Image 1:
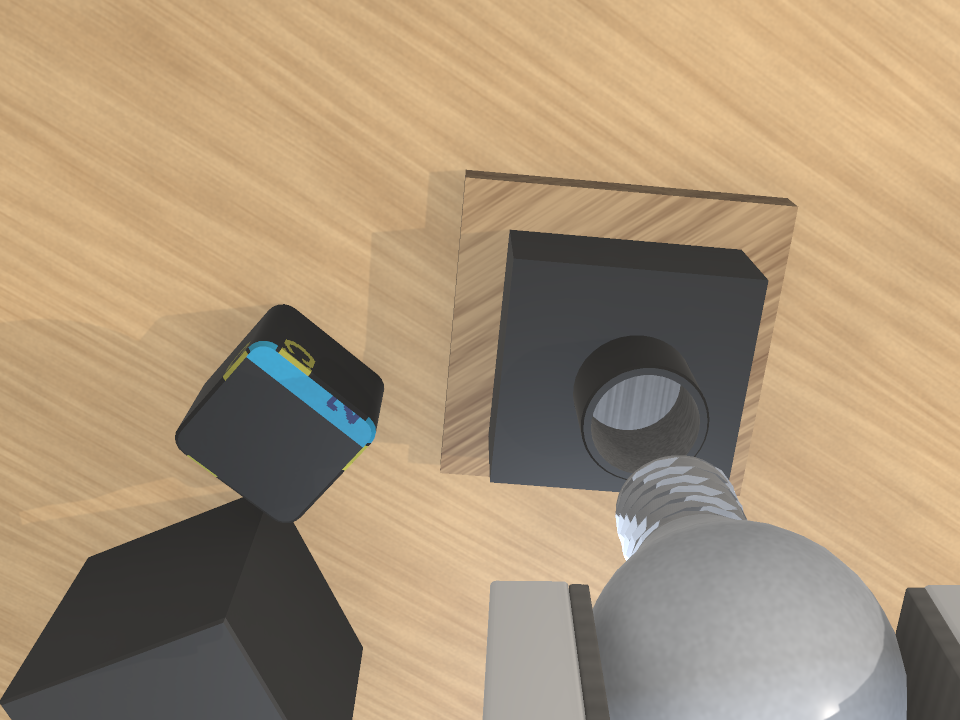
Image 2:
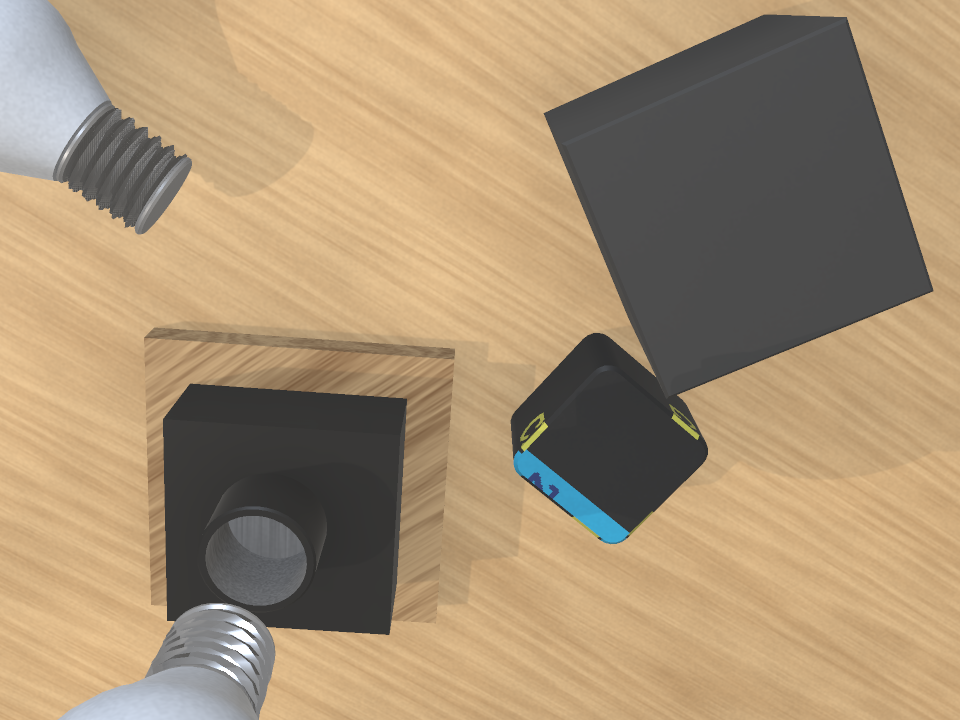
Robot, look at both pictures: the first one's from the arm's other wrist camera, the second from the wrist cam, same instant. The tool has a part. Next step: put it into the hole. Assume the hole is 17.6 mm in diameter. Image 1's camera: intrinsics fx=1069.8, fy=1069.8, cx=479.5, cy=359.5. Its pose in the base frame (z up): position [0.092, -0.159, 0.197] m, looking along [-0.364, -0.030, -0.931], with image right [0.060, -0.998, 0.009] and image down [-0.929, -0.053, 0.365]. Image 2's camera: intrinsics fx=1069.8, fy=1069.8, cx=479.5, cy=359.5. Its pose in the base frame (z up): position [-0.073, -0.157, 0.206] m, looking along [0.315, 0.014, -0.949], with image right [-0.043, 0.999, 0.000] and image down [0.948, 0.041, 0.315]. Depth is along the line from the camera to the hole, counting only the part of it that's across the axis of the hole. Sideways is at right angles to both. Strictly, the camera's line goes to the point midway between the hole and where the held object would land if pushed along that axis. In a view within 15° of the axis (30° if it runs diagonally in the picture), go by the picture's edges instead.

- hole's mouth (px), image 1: (645,425)
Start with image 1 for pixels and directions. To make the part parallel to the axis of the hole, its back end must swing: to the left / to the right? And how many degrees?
0°
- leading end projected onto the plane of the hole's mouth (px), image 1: (644,425)
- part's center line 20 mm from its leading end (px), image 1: (703,587)
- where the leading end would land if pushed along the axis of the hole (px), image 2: (256,561)
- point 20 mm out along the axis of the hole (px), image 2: (230,624)
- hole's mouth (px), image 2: (256,561)
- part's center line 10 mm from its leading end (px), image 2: (205,688)
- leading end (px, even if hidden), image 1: (674,506)
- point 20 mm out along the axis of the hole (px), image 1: (666,483)
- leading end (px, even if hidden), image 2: (221,648)
